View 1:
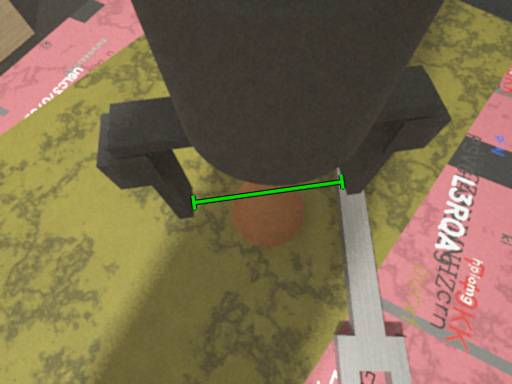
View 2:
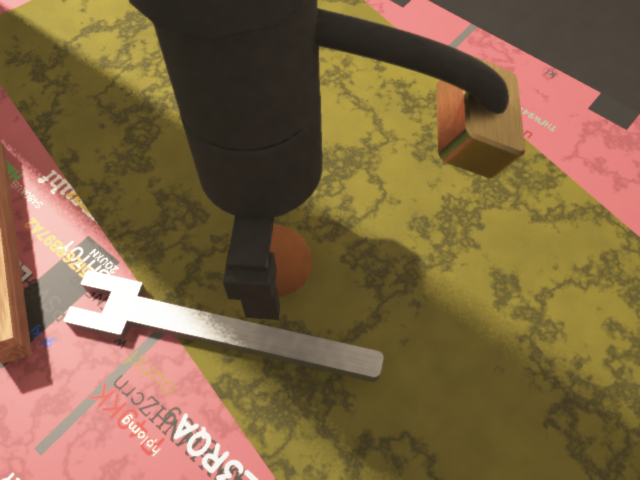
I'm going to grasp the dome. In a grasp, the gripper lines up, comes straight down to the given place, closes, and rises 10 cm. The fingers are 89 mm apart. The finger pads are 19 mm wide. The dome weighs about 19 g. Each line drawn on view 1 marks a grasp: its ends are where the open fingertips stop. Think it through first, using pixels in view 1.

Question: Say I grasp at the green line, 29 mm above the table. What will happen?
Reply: Open fingertips: (193, 202) and (342, 181)
Way in: clear.
Between the pads: nothing. They close 4 mm short of it.
Answer: The fingers miss it, and close on air.
